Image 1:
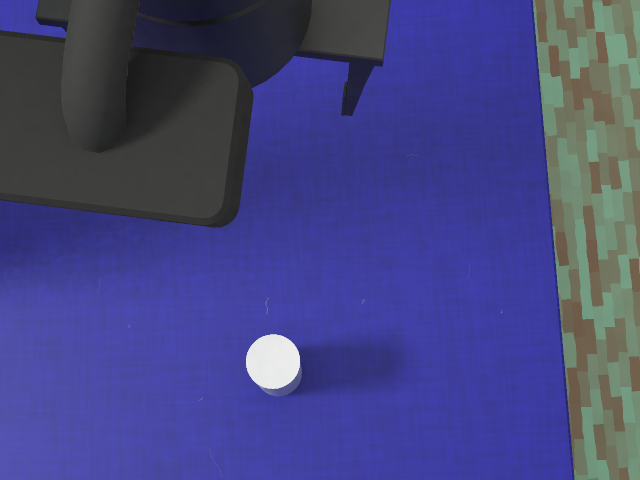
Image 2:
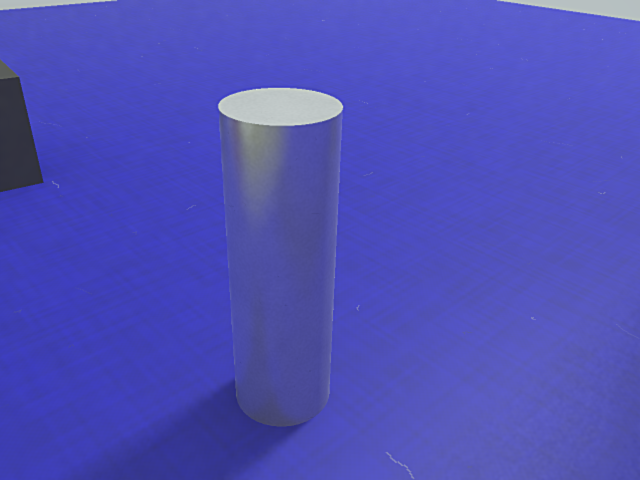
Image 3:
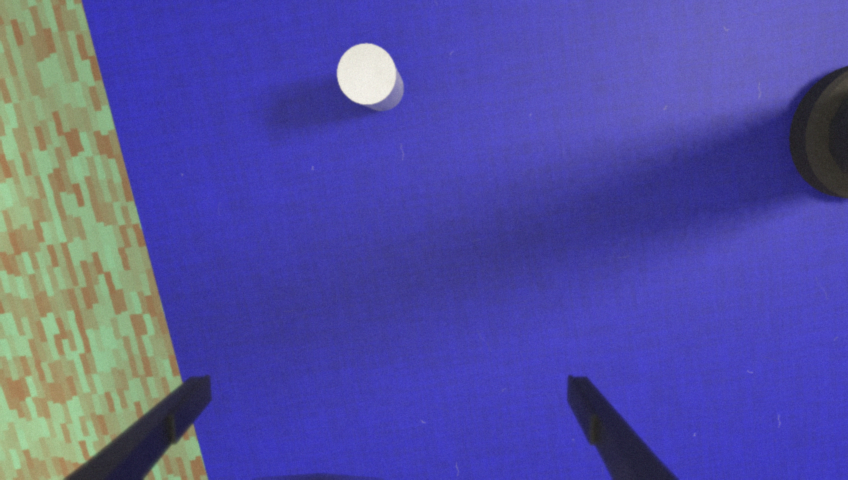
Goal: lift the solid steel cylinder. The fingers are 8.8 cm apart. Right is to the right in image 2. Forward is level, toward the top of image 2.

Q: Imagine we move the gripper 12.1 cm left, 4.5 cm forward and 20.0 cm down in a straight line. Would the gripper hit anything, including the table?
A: Yes
